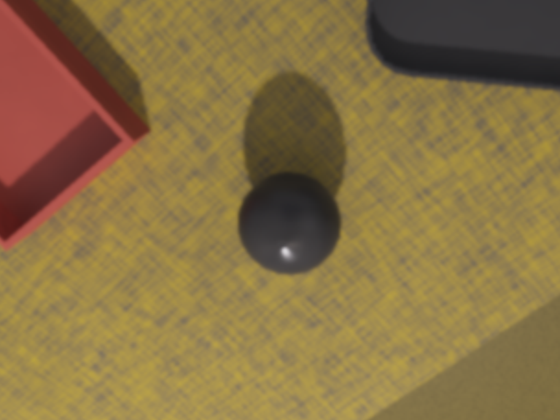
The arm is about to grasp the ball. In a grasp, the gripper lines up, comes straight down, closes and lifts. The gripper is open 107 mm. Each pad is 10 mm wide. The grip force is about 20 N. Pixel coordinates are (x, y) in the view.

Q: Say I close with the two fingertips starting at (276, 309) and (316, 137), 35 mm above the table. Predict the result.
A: It's held firmly, and lifts cleanly.
